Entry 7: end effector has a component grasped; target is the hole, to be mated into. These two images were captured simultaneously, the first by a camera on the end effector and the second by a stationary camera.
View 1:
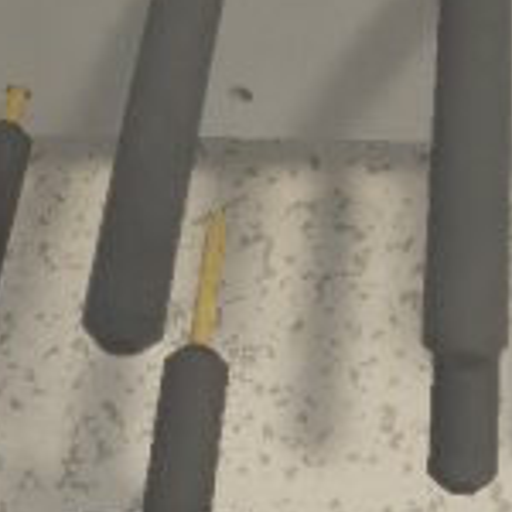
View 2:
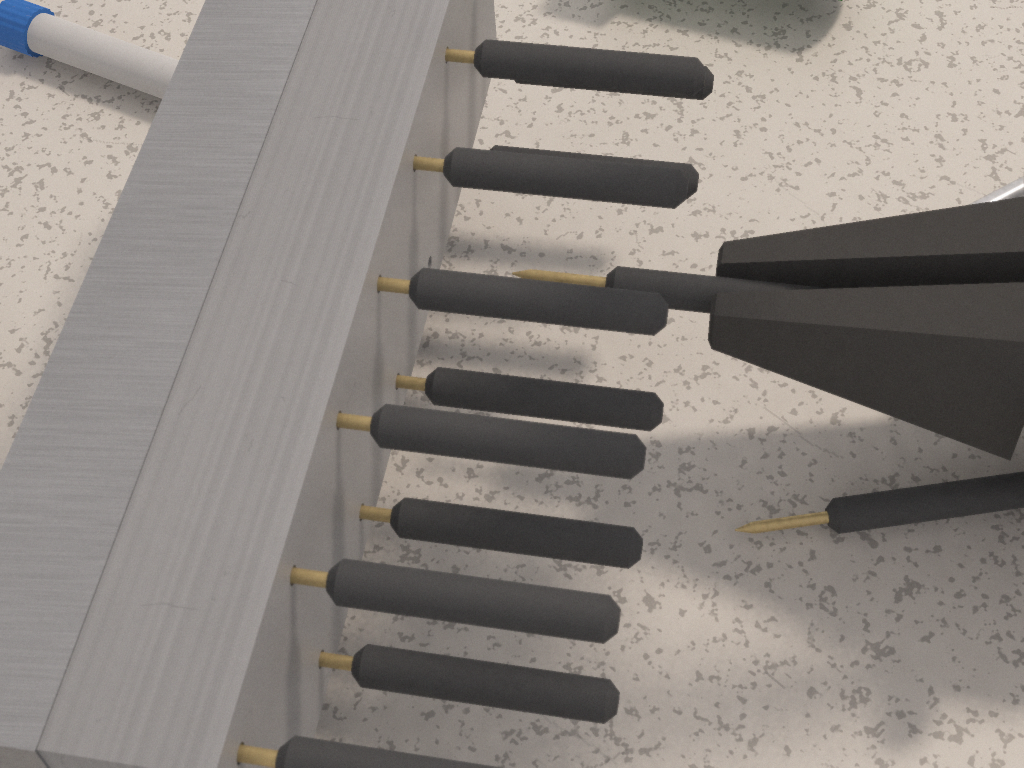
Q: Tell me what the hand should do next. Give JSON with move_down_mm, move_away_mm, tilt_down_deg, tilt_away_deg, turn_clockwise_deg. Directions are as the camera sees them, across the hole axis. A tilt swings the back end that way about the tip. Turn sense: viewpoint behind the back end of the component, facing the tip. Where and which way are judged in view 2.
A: {"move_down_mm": 0.0, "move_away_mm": 0.1, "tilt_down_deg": 0, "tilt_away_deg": 0, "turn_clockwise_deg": 0}
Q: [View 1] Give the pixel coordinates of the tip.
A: (220,207)
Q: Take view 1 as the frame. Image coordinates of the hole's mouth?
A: (238,94)
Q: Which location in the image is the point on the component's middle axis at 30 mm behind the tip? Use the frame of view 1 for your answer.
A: (184,453)
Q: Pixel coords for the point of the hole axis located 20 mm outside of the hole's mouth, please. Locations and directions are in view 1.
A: (216,235)
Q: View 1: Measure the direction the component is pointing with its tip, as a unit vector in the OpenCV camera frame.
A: [0.04, -0.84, 0.53]
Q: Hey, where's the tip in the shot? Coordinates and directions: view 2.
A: (511,273)
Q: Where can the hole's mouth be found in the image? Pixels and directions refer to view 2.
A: (429,264)
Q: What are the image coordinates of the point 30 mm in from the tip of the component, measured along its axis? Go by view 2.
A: (667,290)
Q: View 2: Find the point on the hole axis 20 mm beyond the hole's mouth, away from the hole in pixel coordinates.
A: (531,275)
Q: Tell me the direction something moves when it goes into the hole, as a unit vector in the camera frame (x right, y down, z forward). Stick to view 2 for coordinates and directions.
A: [-0.98, -0.12, 0.15]
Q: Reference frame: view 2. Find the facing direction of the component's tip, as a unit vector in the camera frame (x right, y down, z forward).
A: [-0.98, -0.12, 0.15]
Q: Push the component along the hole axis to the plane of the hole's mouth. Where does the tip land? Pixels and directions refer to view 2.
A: (429,264)
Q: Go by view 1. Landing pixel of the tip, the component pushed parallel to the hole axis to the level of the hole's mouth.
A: (238,94)
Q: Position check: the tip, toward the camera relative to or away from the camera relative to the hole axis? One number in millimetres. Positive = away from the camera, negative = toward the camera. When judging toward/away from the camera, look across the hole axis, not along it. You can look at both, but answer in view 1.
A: 0.0
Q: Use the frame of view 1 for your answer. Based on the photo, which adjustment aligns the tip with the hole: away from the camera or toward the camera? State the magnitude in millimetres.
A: 0.0 mm
